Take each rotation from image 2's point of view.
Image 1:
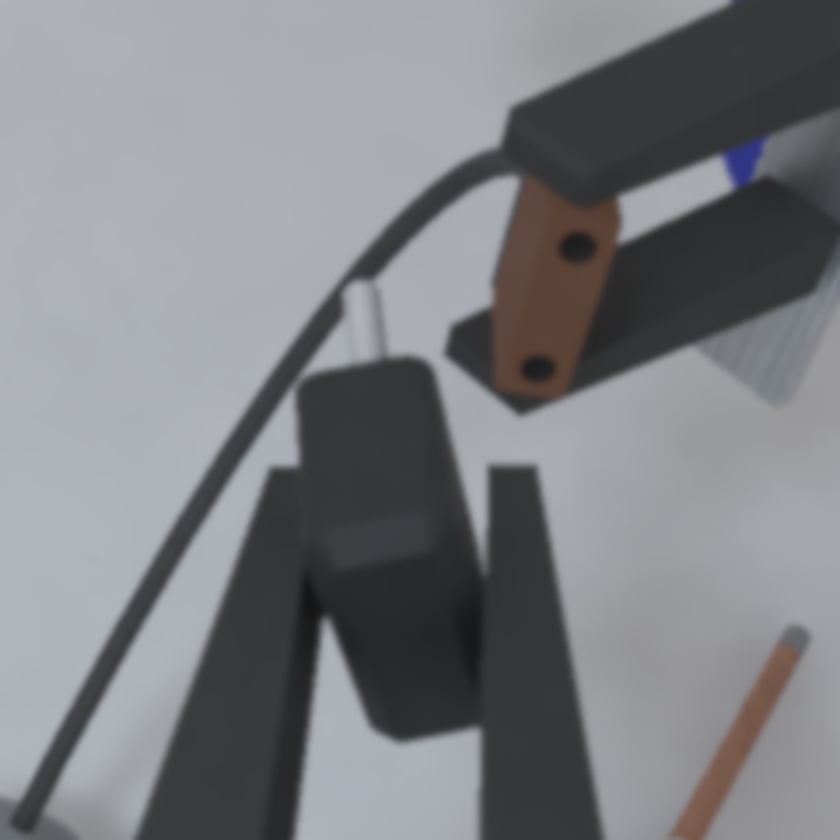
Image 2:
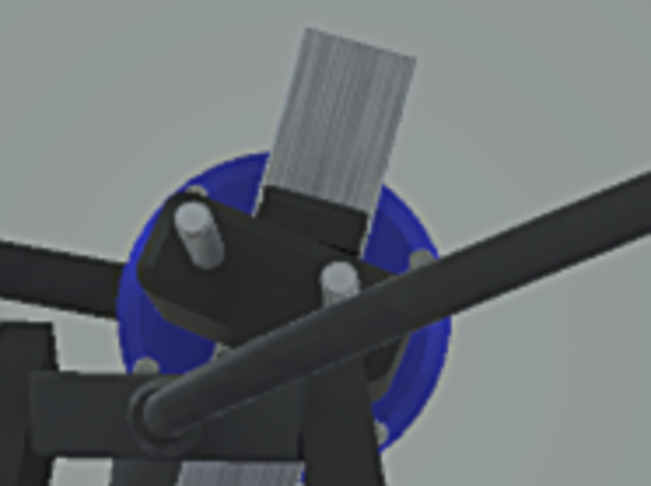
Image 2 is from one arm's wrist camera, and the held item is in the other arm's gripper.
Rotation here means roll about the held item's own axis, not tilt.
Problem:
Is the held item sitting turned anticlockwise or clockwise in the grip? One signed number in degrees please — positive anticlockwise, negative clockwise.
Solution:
-7
